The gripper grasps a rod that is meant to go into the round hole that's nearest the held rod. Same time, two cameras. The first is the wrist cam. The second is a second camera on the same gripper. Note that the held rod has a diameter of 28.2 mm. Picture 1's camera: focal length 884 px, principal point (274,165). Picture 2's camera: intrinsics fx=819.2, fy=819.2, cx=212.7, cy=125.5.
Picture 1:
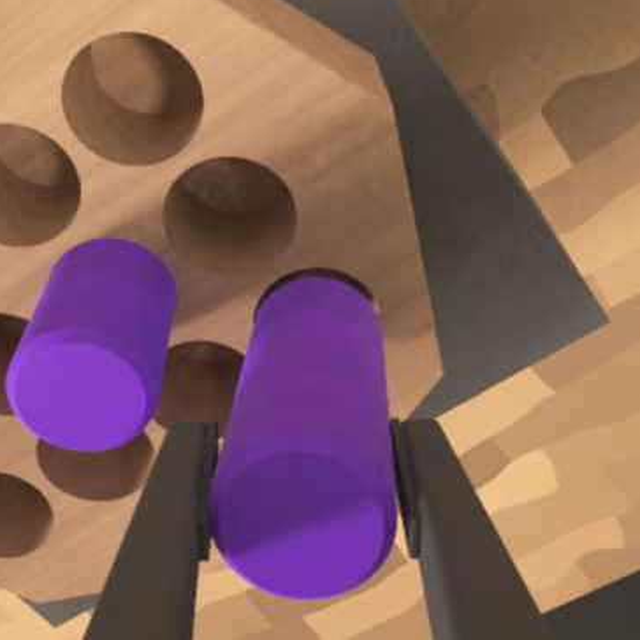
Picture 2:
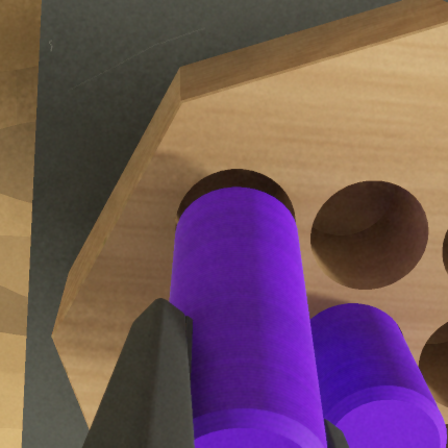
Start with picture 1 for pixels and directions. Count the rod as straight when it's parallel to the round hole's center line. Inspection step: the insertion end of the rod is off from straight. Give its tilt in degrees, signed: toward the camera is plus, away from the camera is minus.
-11°
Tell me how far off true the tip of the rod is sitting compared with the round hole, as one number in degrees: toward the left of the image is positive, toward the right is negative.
-4°
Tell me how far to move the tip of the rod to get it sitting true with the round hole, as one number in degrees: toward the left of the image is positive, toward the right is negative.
4°
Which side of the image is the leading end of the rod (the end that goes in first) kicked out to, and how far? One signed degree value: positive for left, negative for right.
-4°
